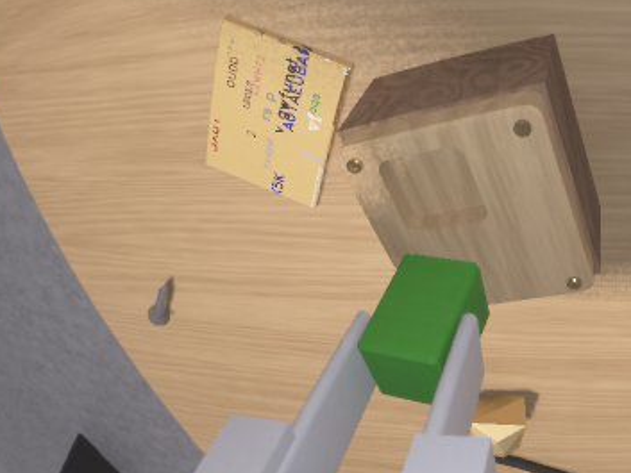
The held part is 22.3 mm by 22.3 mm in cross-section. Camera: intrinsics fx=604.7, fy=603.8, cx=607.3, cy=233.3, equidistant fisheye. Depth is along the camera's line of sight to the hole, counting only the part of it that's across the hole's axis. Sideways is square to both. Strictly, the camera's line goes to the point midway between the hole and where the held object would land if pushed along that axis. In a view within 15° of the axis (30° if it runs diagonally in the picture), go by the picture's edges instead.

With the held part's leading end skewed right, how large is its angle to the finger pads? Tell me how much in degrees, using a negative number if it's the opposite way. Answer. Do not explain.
+10
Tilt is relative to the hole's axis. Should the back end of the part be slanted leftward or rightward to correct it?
It should be slanted rightward.
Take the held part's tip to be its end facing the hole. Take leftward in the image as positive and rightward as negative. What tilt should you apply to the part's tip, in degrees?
8°
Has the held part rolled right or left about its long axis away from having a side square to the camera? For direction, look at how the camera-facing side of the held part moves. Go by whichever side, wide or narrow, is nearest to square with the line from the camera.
left
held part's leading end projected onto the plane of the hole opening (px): (457, 251)
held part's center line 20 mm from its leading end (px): (423, 339)
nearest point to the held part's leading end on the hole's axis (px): (422, 222)
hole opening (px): (433, 192)
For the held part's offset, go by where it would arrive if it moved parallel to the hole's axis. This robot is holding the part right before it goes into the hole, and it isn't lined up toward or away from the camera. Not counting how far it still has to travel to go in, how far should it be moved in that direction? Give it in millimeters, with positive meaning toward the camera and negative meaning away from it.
+18.7 mm
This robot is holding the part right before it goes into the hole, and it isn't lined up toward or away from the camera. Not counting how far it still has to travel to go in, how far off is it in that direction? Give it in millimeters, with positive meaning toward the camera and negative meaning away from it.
-18.7 mm
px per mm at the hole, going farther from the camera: 2.9
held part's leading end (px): (448, 283)
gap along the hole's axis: 13.2 mm
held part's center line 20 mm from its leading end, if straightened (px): (435, 337)
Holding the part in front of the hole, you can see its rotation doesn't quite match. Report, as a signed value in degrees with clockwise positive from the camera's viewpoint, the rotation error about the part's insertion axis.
+12 degrees
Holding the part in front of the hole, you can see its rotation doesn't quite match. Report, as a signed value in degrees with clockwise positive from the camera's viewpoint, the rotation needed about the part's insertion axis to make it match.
-12 degrees
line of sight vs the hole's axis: 39 degrees
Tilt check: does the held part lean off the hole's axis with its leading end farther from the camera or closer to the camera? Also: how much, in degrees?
7 degrees closer
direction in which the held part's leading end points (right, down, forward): [0.17, -0.67, 0.72]
